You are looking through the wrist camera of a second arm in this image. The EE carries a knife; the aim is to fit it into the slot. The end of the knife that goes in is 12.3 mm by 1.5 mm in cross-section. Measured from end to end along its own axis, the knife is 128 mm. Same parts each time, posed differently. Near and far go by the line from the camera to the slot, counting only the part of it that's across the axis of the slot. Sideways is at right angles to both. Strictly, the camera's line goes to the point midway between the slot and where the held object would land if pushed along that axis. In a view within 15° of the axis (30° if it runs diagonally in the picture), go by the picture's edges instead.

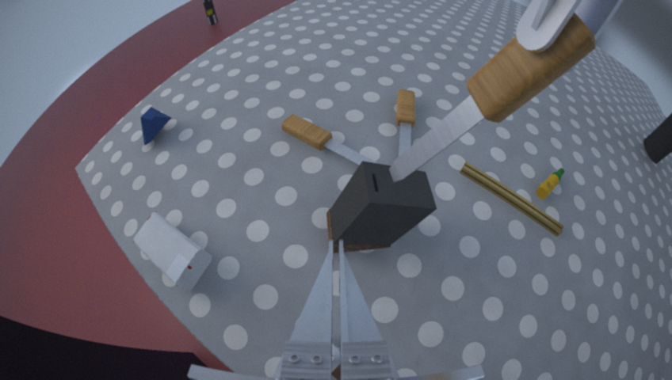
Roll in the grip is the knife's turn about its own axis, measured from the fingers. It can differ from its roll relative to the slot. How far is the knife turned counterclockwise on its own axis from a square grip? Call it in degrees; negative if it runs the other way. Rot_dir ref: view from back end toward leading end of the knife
15.1

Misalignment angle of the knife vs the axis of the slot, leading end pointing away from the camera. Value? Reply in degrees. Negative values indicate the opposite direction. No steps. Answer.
3.0
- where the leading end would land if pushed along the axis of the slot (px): [384, 184]

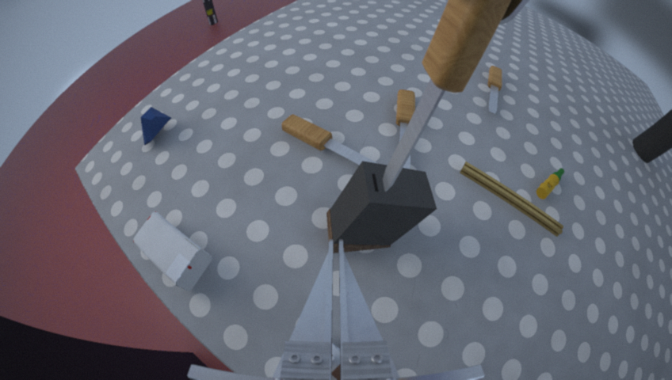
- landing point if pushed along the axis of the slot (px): [376, 194]

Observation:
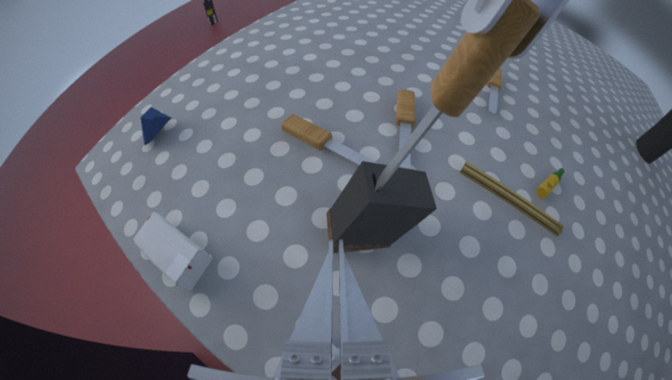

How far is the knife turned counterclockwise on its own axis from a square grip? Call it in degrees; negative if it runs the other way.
-22.0

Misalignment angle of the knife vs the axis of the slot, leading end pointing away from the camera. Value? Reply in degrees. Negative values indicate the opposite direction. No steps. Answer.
2.4
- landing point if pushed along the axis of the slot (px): [376, 186]

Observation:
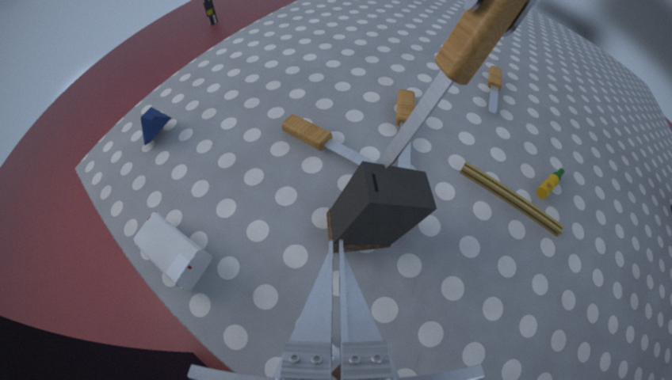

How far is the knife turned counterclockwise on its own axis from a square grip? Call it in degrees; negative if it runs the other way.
19.2

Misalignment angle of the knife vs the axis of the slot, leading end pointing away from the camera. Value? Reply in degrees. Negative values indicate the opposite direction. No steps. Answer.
-5.2
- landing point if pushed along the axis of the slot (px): [381, 167]

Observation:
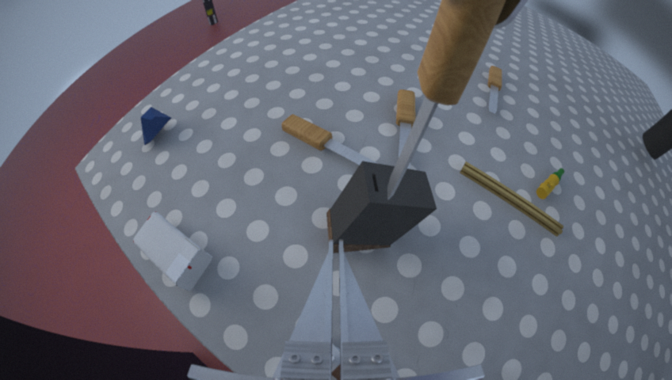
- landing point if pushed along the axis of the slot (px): [380, 201]

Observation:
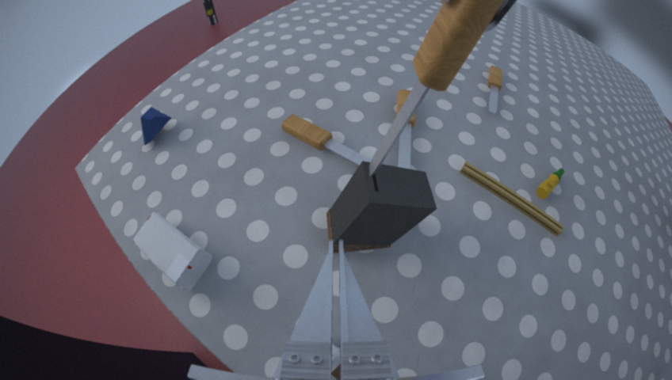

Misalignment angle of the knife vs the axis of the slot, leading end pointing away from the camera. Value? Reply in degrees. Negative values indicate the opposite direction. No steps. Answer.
2.0
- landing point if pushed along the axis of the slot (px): [367, 174]

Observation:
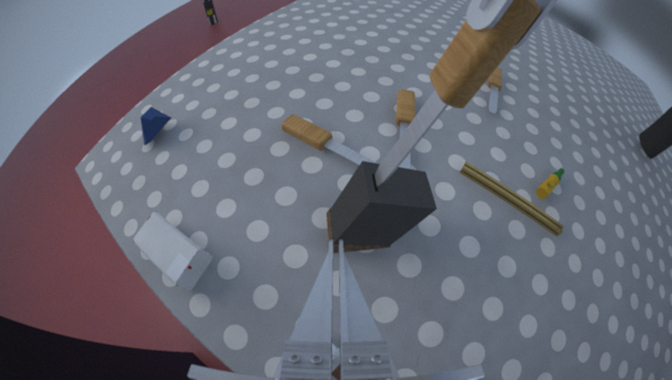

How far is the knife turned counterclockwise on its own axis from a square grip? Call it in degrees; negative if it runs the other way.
0.0

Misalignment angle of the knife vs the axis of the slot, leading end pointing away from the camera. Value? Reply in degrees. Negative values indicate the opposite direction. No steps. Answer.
0.0
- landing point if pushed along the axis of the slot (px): [375, 182]

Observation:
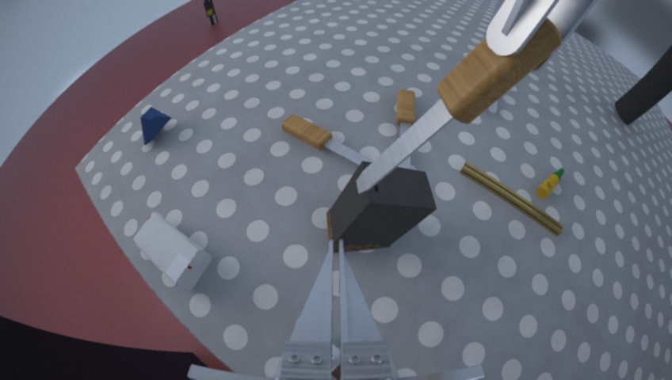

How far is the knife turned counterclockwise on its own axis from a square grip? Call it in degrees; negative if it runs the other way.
-6.9

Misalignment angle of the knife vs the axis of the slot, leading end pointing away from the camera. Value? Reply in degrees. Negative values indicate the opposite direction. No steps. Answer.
-7.4
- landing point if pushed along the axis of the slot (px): [356, 188]
